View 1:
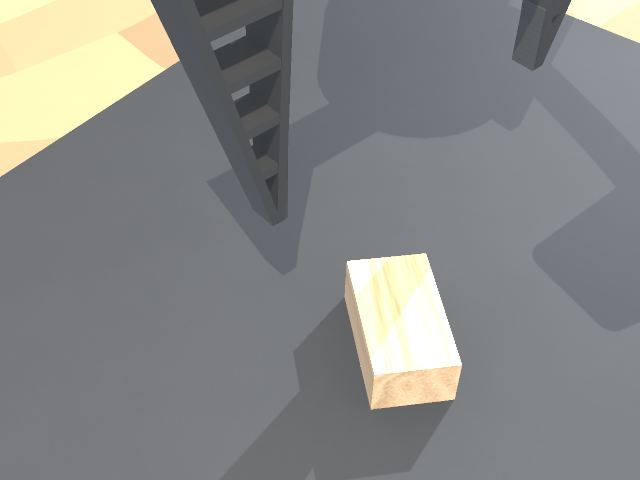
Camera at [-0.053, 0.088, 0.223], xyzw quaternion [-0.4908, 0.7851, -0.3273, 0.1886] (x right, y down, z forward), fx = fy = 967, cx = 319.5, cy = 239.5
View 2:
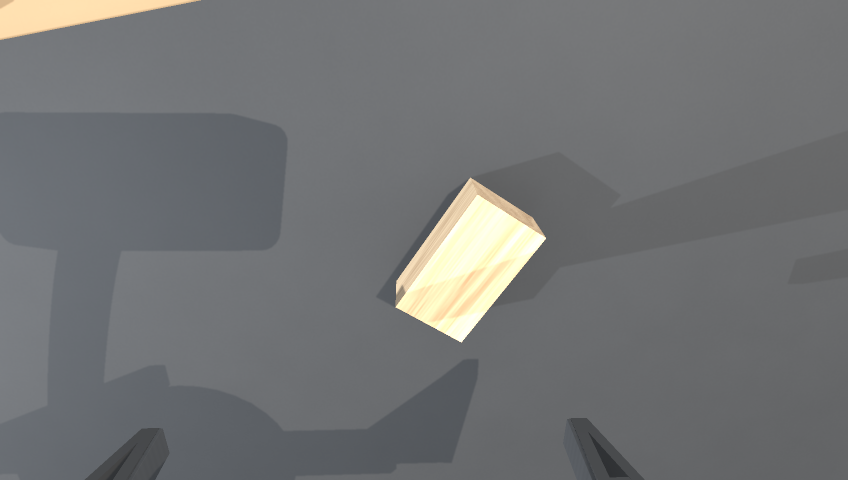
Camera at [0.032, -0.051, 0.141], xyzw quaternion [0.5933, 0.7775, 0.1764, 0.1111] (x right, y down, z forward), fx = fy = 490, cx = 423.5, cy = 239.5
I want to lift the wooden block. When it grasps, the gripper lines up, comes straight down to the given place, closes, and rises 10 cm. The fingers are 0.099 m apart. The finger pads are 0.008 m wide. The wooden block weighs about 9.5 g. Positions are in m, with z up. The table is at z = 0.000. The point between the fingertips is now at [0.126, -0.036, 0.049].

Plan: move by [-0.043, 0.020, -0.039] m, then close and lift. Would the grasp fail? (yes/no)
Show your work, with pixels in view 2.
Open fingertips: [308, 239] and [643, 236]
Their height above the table: 0.010 m
Way in: clear.
The fingers overlap it by 0.006 m from their tips.
Width at the pads: 0.031 m
Once gripped, the pads press on it about 10° from head-on.
Weight: about 9.5 g
Center of mass: [465, 261], 0.010 m horizontally from the middle of where it's gripped
The pads can hold that.
Answer: no

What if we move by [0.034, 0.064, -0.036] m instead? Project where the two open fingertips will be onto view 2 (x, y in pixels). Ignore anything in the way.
[389, 463] and [661, 456]
